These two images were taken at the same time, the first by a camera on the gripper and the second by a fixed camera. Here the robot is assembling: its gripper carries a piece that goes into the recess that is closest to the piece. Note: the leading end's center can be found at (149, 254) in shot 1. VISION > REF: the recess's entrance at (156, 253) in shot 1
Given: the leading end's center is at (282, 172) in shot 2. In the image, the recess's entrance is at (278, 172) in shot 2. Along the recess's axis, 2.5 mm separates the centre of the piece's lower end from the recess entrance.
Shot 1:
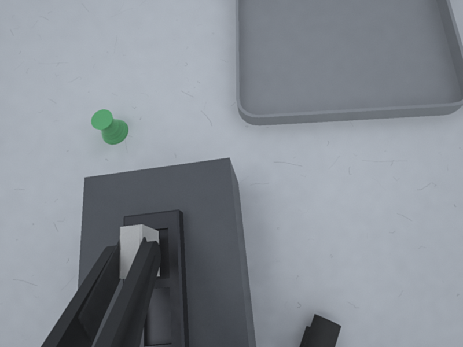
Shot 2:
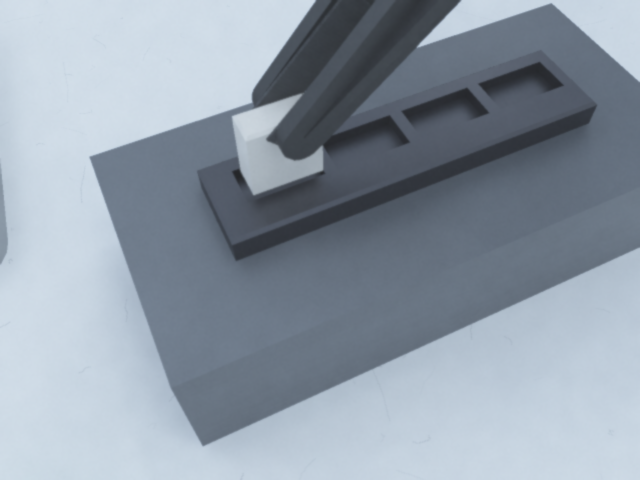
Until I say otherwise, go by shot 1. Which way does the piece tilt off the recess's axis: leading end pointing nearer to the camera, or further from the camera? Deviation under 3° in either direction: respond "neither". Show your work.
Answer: If it were straight, the piece would be seen about 21° from end-on
It's seen about 21° from end-on
Its back end leans 21 - 21 = 0°
Final answer: neither

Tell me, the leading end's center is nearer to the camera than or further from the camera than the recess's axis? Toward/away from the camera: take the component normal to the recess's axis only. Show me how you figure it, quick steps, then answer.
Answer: Shot 1: leading end at (149, 254), recess at (156, 253)
Shot 2: leading end at (282, 172), recess at (278, 172)
Let g be the gap along the axis, d the offset away from shot 1's camera, and s the offset downward in shot 1
s ≈ 1.1 mm
In shot 1 it looks 3.0 mm out along the axis: 0.35 g + 0.94 d - 0.01 s = 3.0
In shot 2 it looks -0.1 mm out along the axis: 0.65 g - 0.76 d = -0.1
Solving: g = 2.5 mm, d = 2.3 mm
Final answer: Further

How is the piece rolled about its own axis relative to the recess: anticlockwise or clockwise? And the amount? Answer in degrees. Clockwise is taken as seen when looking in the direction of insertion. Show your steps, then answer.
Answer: Across its leading end, its midline runs from (149, 234) to (150, 275)
Matched to the recess, that would run from (149, 234) to (150, 275)
So it's rolled about 0°
Final answer: 0°

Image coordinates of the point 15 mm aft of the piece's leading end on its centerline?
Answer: (138, 252)

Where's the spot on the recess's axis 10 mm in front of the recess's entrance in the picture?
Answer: (149, 252)

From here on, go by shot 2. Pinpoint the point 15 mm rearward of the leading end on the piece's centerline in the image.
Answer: (279, 138)

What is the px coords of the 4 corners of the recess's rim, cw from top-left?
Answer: (231, 171), (307, 144), (325, 173), (247, 202)

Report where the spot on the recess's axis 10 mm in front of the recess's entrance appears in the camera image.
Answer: (276, 151)

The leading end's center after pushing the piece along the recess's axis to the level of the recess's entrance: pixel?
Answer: (282, 177)

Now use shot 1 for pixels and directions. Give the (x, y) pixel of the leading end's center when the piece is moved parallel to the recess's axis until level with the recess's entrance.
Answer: (151, 254)
